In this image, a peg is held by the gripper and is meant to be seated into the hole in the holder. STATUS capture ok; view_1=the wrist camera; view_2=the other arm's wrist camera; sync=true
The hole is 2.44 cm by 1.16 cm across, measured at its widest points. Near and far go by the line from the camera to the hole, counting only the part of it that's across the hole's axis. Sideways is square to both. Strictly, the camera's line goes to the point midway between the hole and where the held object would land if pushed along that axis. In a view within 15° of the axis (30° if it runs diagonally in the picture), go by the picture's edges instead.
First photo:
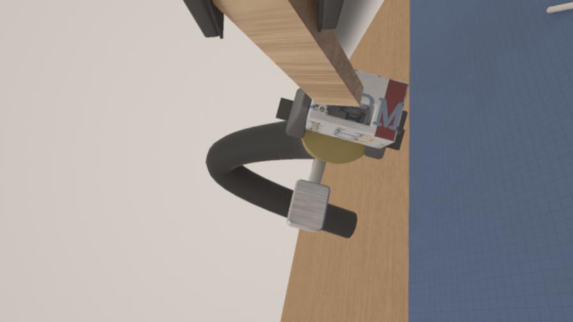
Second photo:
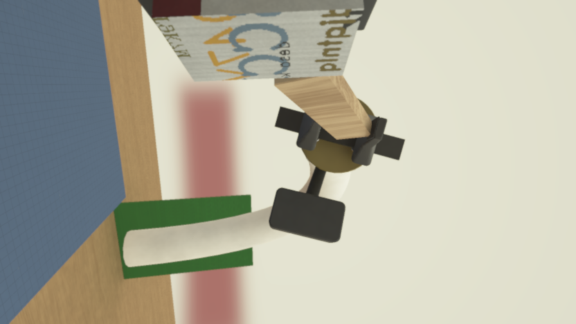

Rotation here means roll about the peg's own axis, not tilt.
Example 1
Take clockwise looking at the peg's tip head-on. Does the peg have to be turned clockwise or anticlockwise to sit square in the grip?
clockwise
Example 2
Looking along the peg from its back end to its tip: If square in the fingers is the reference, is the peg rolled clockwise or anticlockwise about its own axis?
clockwise
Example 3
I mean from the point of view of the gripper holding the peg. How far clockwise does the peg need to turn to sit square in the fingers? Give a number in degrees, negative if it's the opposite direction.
-16
